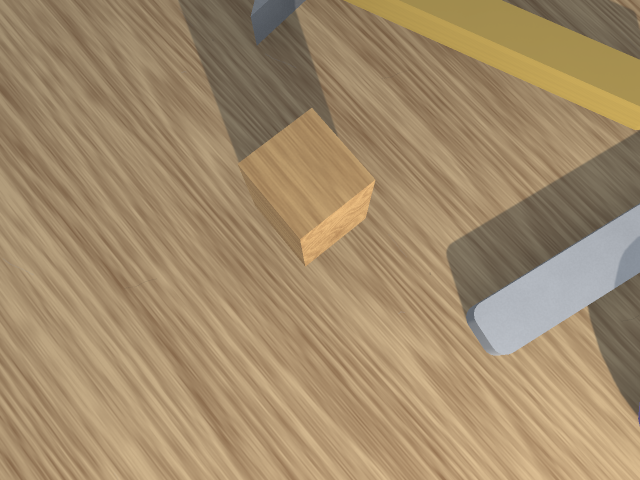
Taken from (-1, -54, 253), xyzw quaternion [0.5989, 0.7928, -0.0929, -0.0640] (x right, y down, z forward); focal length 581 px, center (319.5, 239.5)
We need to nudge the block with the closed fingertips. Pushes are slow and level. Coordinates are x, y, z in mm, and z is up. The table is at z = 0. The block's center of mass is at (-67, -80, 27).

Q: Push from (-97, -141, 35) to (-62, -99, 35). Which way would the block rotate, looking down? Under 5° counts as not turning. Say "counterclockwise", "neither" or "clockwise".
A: counterclockwise
